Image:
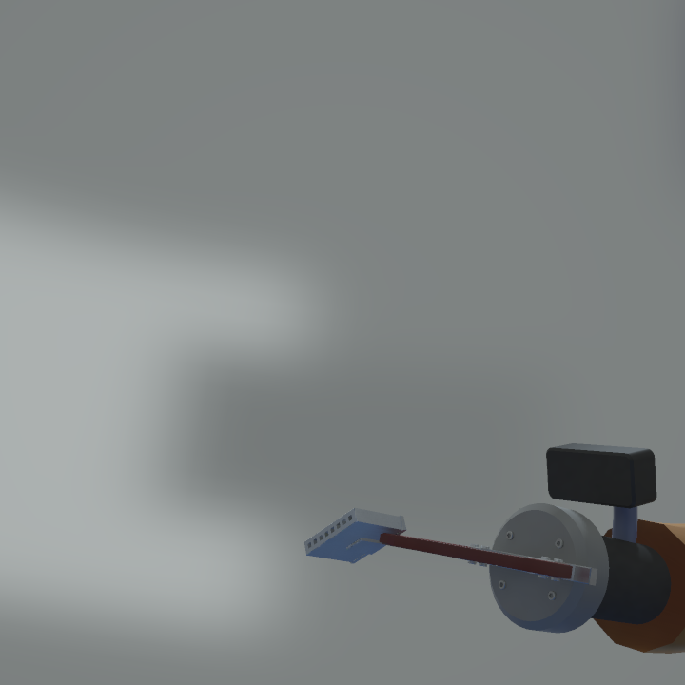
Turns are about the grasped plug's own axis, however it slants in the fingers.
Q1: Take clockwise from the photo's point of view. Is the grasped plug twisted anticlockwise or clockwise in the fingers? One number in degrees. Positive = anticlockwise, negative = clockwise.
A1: 32

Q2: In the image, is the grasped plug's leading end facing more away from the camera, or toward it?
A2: toward

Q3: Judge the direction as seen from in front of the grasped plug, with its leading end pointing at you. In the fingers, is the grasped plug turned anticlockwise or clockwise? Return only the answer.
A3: anticlockwise
